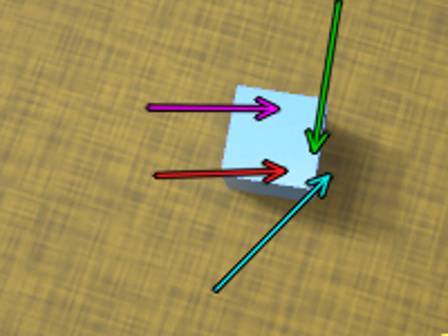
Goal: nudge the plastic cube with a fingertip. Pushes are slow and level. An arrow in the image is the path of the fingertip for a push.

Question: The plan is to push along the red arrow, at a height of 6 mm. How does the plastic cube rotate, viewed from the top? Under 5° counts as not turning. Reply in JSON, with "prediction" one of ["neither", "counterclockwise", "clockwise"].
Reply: {"prediction": "counterclockwise"}
